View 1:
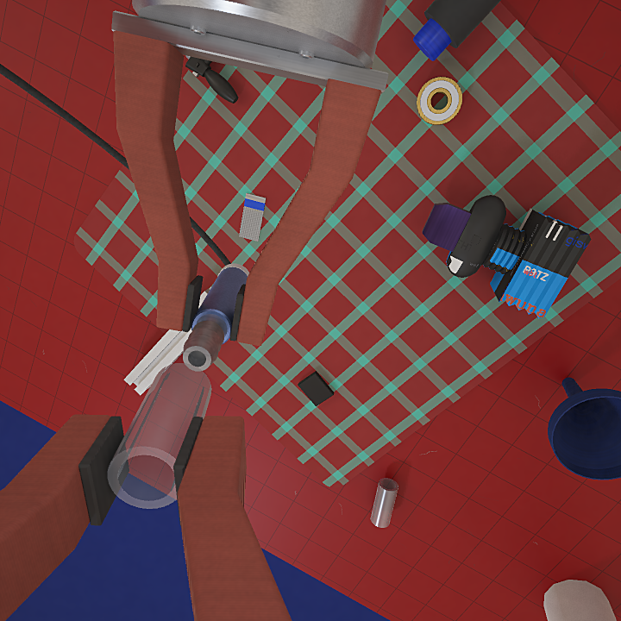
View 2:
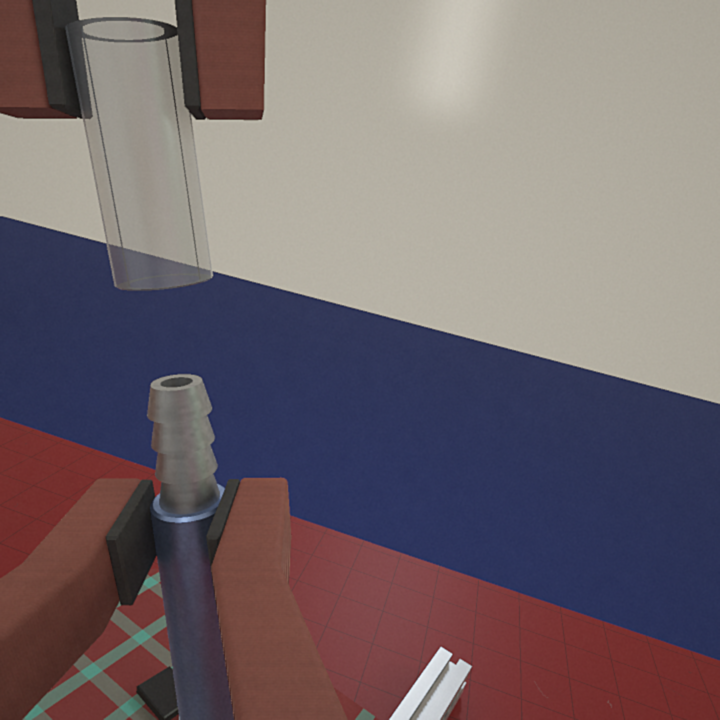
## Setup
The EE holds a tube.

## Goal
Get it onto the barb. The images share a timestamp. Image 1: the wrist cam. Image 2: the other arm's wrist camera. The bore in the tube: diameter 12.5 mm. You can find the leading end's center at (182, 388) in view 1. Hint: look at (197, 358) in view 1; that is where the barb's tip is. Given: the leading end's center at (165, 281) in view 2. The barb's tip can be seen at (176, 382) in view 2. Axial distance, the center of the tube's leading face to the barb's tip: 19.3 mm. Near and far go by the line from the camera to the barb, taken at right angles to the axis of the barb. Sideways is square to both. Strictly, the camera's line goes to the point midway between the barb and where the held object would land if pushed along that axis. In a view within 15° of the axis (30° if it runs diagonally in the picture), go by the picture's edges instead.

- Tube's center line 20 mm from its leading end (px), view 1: (167, 426)
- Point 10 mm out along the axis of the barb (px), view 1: (190, 373)
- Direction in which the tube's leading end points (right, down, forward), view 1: [-0.04, -0.36, 0.93]
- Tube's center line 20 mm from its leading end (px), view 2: (146, 163)
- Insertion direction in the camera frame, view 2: [0.01, 0.95, 0.31]
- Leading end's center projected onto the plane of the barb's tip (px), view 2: (176, 382)
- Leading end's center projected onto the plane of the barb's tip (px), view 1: (196, 358)

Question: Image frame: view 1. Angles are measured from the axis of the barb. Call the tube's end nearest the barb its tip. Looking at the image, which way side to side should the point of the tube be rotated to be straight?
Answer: Right

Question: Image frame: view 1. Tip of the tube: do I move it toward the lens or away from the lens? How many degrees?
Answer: Toward the lens, 2°

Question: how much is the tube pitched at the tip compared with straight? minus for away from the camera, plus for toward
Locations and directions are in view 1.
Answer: -2°

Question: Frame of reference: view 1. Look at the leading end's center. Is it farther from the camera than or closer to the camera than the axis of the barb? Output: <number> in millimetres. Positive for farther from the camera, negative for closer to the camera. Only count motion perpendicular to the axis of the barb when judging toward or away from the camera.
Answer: -0.1
